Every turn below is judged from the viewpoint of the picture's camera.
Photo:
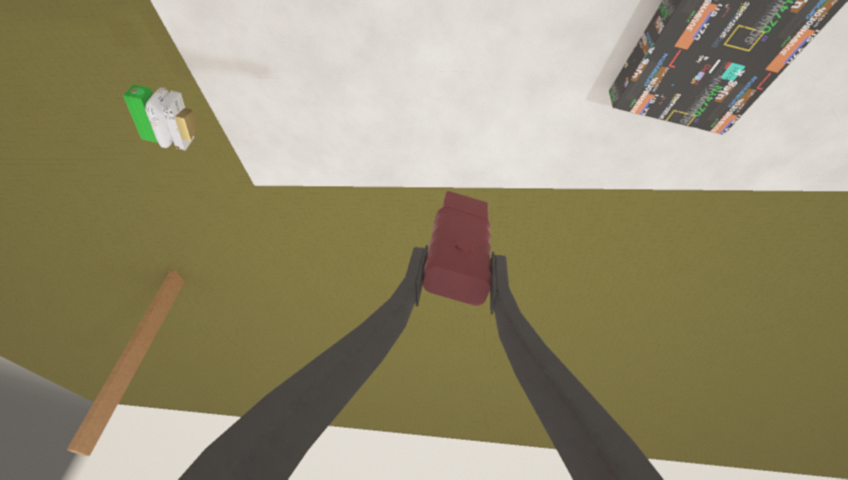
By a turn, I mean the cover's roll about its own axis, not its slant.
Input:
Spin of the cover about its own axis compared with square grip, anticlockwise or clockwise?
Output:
clockwise
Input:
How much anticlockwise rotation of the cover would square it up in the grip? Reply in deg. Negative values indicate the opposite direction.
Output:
12
